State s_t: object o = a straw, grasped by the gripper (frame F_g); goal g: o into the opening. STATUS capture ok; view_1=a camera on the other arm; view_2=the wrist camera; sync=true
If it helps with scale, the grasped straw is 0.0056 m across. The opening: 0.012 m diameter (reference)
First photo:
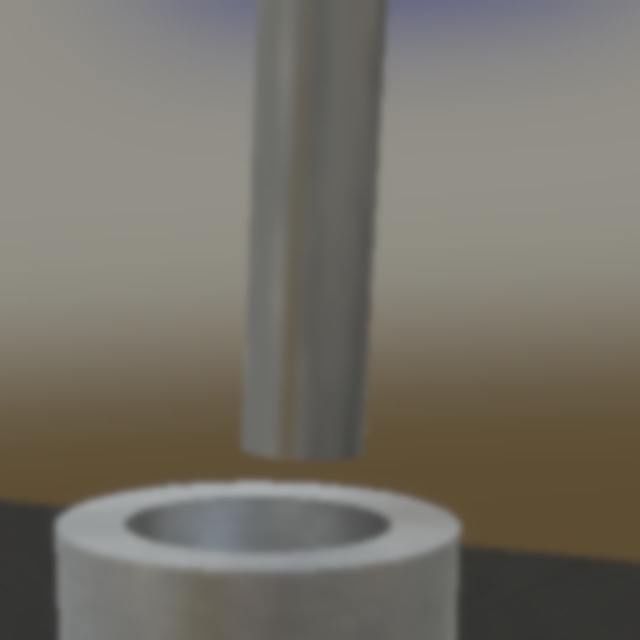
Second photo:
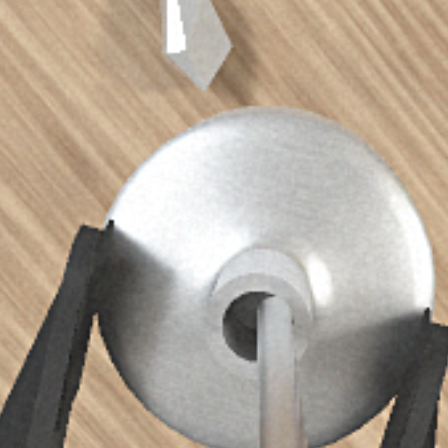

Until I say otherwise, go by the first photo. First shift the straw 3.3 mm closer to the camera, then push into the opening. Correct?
Yes. It's already straight, so go ahead.
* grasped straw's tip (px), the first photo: (302, 449)
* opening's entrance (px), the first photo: (257, 523)
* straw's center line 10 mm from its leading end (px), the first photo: (312, 218)
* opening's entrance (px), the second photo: (257, 326)
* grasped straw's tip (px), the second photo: (274, 313)
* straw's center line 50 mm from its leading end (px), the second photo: (278, 377)
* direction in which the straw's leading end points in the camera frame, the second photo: [-0.02, -0.34, 0.94]
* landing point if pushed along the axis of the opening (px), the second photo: (274, 311)
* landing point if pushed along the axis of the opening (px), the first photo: (302, 507)
